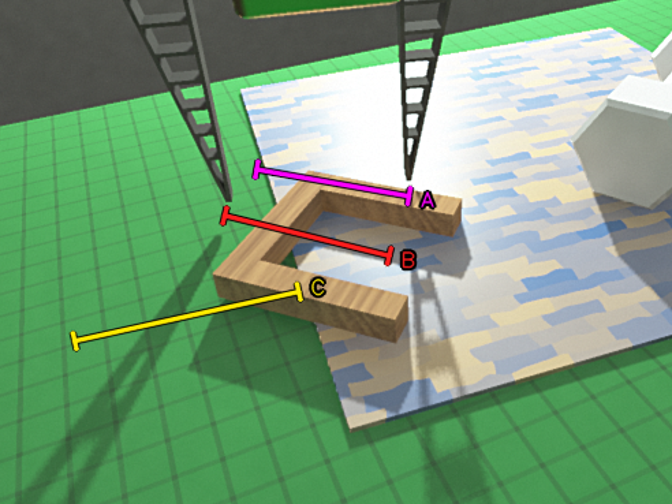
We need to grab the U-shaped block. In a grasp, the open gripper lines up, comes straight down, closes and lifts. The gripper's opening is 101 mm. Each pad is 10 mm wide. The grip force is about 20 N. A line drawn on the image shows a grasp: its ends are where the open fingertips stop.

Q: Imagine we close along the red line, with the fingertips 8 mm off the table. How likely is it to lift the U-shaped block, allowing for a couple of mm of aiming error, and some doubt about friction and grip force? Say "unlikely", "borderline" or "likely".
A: likely
